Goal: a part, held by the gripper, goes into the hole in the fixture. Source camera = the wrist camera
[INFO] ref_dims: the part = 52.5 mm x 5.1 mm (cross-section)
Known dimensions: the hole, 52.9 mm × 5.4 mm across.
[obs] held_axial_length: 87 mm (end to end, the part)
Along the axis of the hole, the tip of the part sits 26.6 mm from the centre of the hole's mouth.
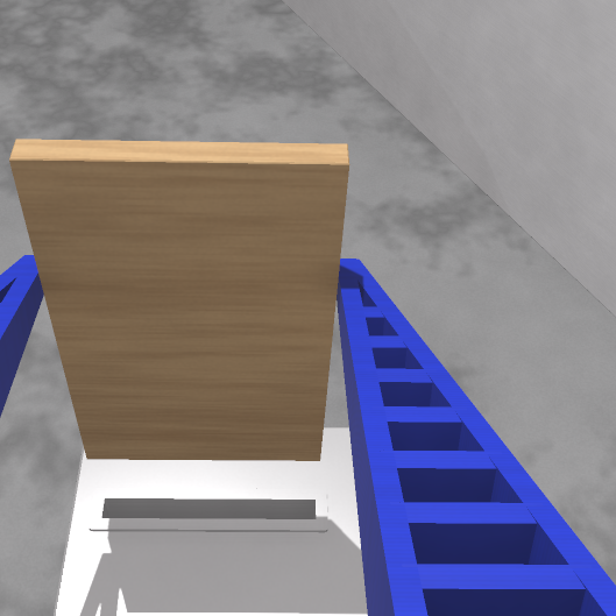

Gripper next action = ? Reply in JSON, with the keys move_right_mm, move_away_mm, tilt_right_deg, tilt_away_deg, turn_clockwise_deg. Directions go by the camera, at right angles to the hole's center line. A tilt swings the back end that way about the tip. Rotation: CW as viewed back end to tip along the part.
{"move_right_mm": 0.1, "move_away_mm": 0.0, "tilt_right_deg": 0, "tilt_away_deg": 0, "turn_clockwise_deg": 0}

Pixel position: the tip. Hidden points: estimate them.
(204, 450)

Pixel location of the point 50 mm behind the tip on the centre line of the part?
(193, 306)

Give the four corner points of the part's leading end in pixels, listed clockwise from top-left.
(90, 440), (319, 442), (320, 461), (87, 459)

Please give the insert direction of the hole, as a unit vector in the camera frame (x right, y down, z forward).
[-0.02, 0.69, 0.73]

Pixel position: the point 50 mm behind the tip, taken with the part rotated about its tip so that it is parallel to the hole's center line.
(193, 305)

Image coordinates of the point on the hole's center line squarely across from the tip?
(205, 450)
